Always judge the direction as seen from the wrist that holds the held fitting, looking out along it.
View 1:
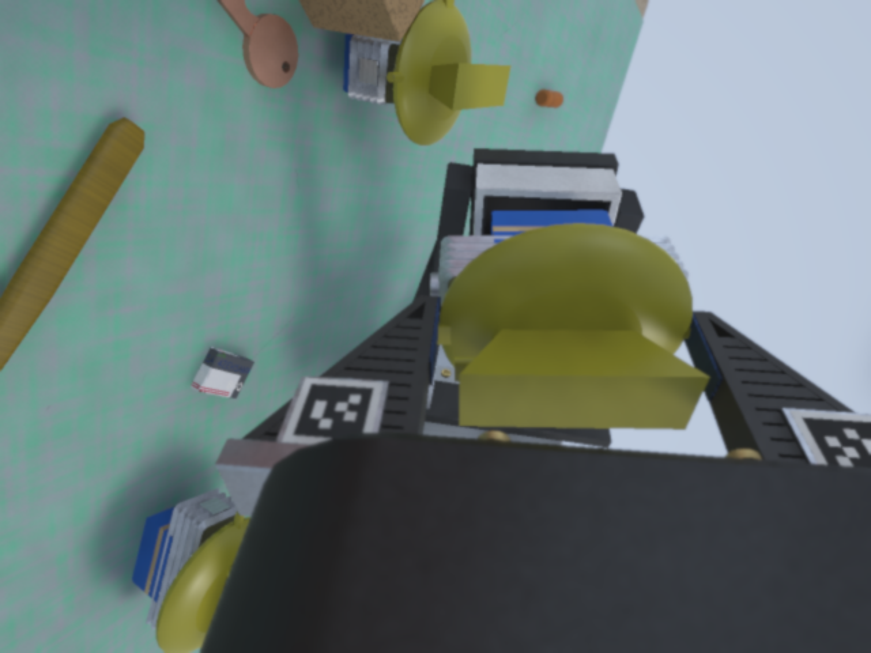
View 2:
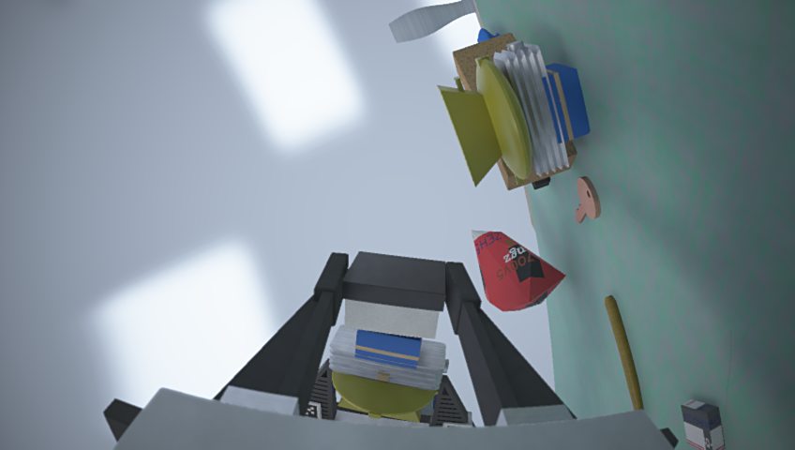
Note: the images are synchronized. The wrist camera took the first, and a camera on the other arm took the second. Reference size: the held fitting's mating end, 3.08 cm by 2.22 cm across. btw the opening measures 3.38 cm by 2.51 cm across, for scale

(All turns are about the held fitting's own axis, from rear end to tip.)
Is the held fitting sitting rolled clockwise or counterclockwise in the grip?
Counterclockwise
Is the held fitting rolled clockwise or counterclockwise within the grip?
Counterclockwise
